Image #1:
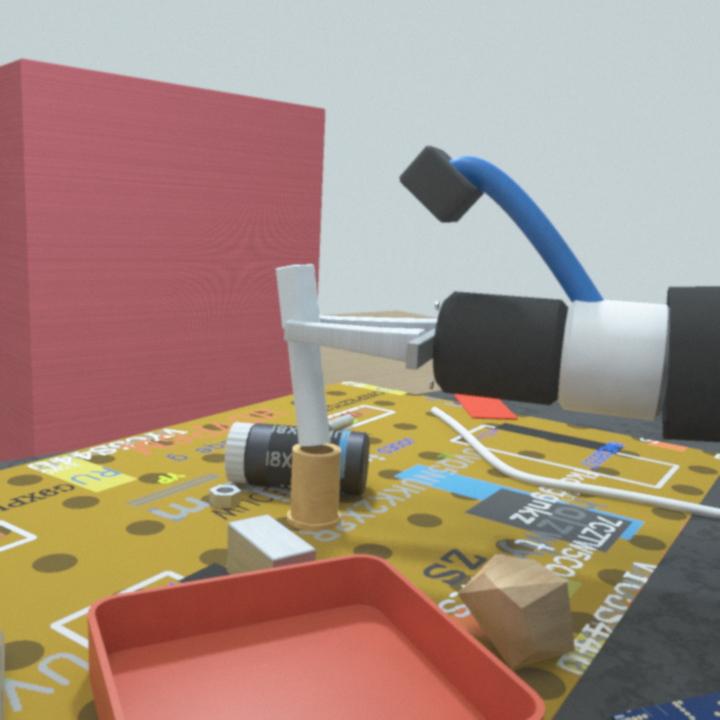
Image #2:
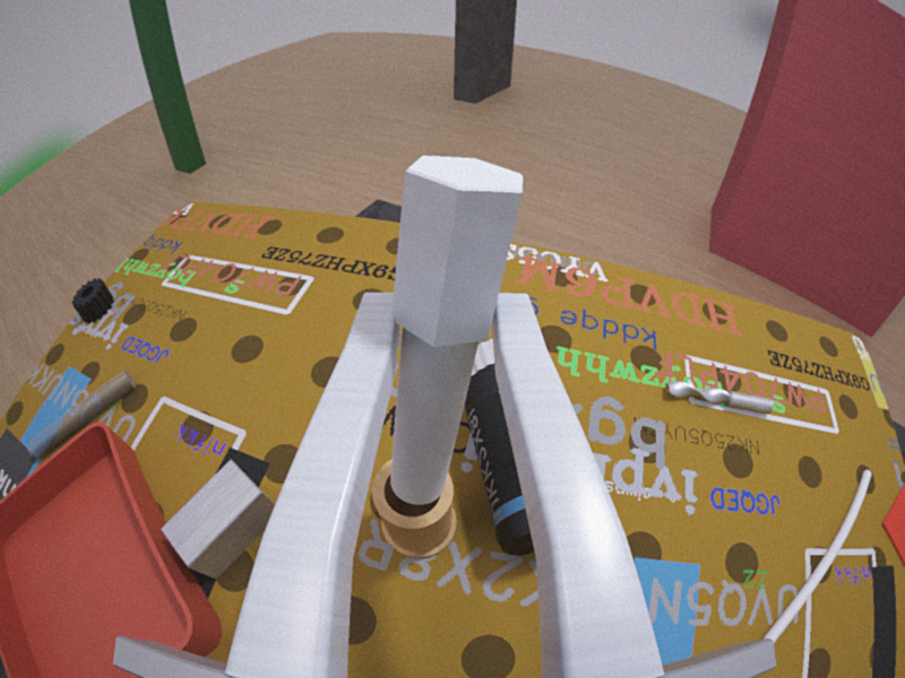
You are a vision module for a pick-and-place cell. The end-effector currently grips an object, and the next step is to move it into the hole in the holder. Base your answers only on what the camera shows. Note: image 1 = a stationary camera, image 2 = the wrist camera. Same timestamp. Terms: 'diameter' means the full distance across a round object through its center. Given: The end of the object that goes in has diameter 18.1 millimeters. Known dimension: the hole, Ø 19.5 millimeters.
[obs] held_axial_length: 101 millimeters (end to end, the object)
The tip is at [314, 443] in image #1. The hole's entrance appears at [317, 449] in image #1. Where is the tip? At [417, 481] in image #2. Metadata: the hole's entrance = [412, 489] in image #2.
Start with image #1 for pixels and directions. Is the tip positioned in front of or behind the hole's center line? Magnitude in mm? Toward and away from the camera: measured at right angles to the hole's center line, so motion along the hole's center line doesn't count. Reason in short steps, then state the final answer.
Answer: Image #1: tip at [314, 443], hole at [317, 449]
Image #2: tip at [417, 481], hole at [412, 489]
Let g be the gap along the axis, d the offset away from image #1's camera, and s the offset to the right in image #1
s ≈ -1.4 mm
In image #1 it looks 3.0 mm out along the axis: 0.95 g + 0.3 d = 3.0
In image #2 it looks 2.3 mm across the axis (right is positive): 0.99 d + 0.15 s = 2.3
Solving: g = 2.4 mm, d = 2.5 mm
Answer: behind, 2.5 mm
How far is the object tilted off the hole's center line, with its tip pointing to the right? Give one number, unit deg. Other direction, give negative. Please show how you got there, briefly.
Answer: Tip at [314, 443]
50 mm back along its center line: [305, 356]
If it were straight, that would be at [318, 358]
The difference has a component of 13.4 px to the left
At about 1.77 px/mm, that's 13.4 / 1.77 = 7.6 mm
Its top leans asin(7.6 / 50) = 9° that way, so its tip points to the right
Answer: 9
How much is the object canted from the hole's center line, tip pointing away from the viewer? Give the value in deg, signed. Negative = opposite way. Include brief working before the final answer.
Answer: If it were straight, the object would be seen about 73° from end-on
It's seen about 84° from end-on
Its top leans 84 - 73 = 11° away from the viewer, so its tip points toward the viewer
Answer: -11
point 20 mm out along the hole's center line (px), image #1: [318, 415]
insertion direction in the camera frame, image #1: [-0.05, 0.98, 0.20]
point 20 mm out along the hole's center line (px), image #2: [408, 467]
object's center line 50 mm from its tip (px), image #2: [434, 372]
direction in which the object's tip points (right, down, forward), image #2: [-0.14, 0.79, 0.60]
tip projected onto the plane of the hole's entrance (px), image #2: [418, 484]
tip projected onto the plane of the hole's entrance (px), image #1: [314, 447]
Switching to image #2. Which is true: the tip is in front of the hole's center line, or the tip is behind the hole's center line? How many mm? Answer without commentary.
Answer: behind, 1.8 mm
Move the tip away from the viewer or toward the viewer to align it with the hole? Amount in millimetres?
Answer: toward, 1.8 mm
